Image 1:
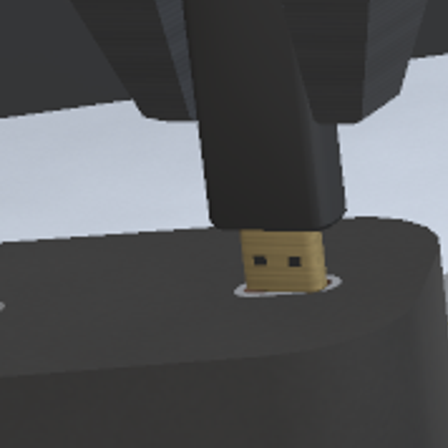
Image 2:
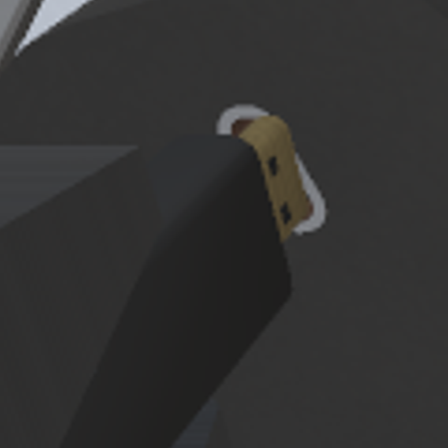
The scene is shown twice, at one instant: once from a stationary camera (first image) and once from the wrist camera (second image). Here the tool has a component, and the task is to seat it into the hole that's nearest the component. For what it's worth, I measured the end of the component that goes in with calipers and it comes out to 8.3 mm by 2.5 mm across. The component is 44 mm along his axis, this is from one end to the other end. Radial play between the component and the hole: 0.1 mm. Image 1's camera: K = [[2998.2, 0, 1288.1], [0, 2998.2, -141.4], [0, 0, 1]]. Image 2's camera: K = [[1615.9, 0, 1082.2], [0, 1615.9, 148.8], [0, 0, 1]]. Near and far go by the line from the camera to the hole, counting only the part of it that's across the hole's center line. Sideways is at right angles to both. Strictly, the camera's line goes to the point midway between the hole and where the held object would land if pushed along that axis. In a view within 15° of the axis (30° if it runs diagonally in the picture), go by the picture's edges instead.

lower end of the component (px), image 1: (287, 288)
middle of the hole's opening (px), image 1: (287, 286)
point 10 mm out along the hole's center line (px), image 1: (276, 191)
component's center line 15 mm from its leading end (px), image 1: (270, 144)
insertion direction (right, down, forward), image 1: [0.03, 0.97, 0.23]
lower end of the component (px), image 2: (282, 166)
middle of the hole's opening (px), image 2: (272, 170)
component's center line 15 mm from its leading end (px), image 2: (174, 283)
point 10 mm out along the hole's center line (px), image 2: (203, 245)
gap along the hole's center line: 0.2 mm
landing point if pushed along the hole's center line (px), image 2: (283, 165)
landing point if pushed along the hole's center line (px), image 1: (287, 289)
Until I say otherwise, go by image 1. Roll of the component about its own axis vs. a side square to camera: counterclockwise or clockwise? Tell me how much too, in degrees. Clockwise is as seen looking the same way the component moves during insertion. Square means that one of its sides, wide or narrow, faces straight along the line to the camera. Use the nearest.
29 degrees clockwise
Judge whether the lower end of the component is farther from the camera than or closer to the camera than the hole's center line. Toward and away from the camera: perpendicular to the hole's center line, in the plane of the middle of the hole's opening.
closer
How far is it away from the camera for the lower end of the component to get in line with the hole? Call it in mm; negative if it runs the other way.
0.9
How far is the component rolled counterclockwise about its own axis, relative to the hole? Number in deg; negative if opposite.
-16
